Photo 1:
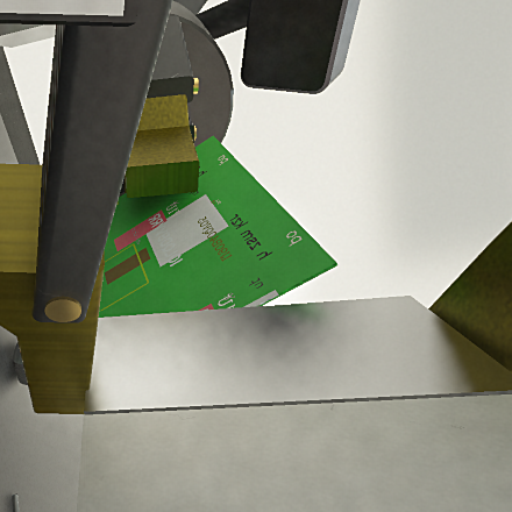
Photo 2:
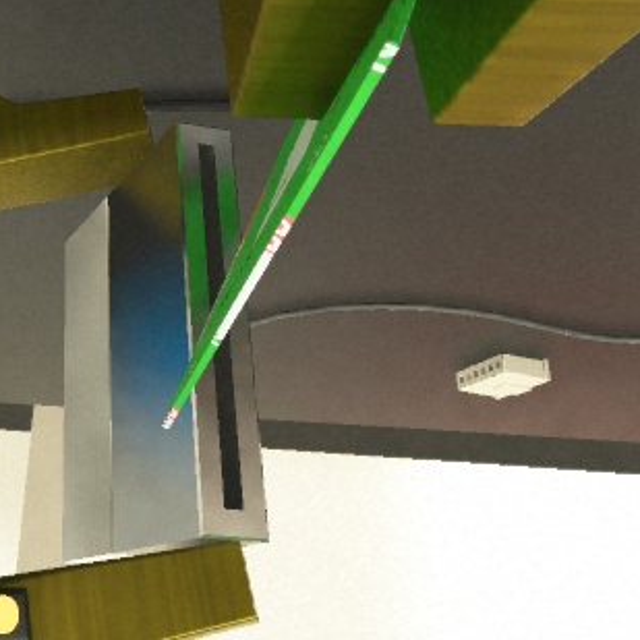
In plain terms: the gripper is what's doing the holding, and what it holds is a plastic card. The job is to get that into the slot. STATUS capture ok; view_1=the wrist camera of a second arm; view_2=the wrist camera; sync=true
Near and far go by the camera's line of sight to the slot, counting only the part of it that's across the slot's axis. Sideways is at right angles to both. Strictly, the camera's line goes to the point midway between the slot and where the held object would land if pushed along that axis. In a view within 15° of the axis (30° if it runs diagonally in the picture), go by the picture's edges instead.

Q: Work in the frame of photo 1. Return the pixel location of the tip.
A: (216, 329)
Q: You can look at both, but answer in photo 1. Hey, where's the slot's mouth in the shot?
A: (243, 329)
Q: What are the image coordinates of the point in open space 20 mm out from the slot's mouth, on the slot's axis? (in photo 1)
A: (225, 293)
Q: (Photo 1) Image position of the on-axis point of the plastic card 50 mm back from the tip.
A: (165, 229)
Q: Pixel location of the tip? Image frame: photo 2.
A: (231, 271)
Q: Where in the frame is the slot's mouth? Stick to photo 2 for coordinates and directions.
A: (218, 308)
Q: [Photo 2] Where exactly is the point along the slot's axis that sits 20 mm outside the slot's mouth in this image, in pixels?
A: (280, 269)
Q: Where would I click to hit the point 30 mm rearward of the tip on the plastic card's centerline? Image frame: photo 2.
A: (286, 171)
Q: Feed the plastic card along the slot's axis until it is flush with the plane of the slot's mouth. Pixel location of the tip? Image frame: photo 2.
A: (223, 277)
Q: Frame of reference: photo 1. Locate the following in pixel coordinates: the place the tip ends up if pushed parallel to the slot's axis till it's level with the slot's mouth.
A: (218, 335)
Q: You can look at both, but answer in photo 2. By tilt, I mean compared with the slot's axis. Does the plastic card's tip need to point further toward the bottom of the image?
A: No
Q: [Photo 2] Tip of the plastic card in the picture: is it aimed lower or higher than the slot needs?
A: lower
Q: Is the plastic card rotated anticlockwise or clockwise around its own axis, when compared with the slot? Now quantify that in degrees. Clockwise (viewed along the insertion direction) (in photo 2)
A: Clockwise, 28°
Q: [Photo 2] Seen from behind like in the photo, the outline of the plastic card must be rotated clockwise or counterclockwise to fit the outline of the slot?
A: counterclockwise
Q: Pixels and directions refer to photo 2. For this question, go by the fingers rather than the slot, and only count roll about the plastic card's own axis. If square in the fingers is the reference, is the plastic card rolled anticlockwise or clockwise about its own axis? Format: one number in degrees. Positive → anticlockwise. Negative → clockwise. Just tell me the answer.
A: -27
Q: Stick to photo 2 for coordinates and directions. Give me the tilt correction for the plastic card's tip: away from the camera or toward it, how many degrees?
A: Toward the camera, 5°
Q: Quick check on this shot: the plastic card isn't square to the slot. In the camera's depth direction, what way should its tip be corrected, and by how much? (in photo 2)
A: Toward the camera, 5°
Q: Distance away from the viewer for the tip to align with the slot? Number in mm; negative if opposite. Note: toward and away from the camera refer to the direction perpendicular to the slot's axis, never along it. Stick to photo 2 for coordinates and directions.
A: -3.8
